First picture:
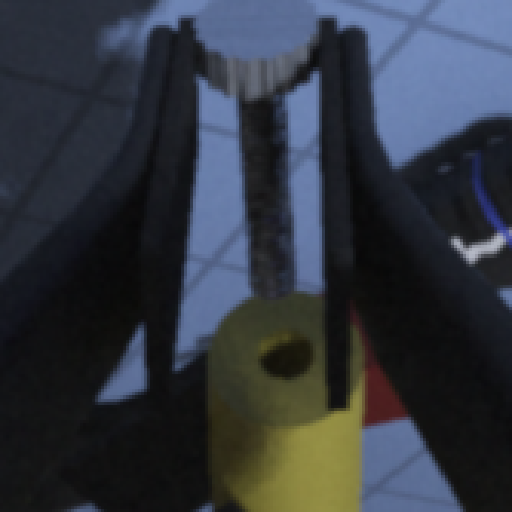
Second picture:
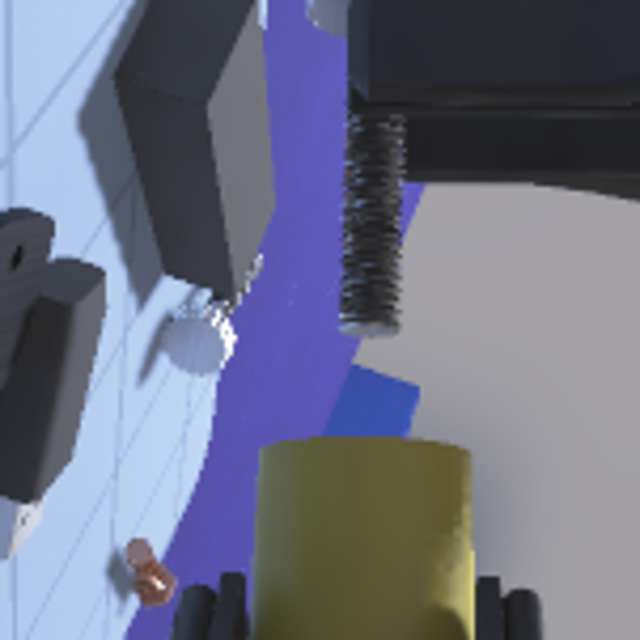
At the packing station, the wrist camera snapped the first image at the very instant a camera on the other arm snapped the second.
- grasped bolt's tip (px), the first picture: (273, 283)
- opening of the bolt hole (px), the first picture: (285, 354)
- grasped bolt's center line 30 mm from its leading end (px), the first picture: (259, 72)
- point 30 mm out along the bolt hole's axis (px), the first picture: (285, 151)
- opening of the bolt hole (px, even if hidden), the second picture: (366, 455)
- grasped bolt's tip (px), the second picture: (369, 332)
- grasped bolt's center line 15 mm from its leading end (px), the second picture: (373, 177)
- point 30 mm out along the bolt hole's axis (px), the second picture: (373, 145)
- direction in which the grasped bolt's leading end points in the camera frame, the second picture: [-0.02, 0.93, -0.35]
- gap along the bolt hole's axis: 11.0 mm
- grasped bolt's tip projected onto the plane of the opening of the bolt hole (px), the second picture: (366, 452)
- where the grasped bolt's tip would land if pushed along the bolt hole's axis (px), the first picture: (273, 354)
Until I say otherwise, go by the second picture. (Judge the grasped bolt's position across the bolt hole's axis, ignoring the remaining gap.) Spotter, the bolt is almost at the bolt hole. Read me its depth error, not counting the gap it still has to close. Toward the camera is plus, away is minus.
+1.5 mm
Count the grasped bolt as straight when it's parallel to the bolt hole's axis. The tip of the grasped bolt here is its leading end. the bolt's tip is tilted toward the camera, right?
no
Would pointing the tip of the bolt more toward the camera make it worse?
No
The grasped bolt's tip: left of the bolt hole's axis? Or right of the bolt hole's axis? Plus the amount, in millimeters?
0.0 mm
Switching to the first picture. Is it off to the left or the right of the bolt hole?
left
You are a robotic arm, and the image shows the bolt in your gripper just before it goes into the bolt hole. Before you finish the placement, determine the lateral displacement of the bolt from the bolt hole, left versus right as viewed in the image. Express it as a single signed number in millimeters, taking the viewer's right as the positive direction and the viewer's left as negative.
-1.5 mm
